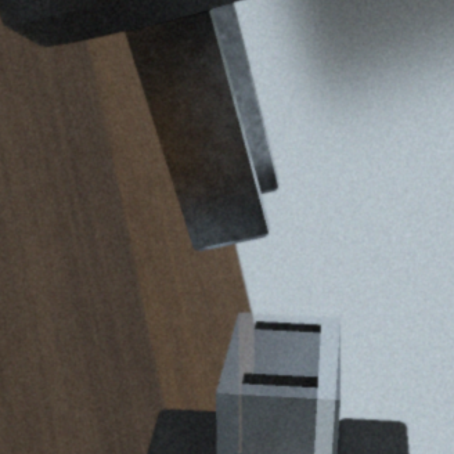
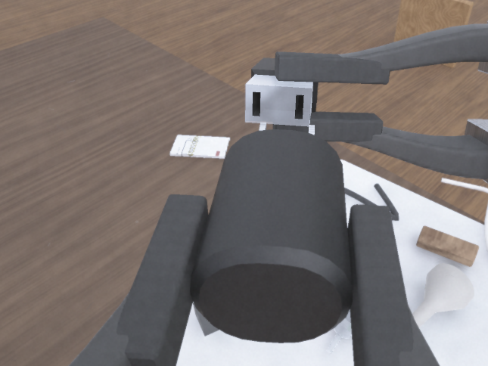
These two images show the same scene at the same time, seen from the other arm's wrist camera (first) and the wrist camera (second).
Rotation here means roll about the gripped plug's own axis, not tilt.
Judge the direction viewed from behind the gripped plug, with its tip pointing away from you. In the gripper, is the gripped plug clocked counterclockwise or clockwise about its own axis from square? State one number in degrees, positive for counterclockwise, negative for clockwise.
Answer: 0
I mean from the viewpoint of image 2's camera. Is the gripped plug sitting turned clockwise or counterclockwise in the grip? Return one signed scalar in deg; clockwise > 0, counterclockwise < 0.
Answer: 0
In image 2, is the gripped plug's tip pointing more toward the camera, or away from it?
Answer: Away
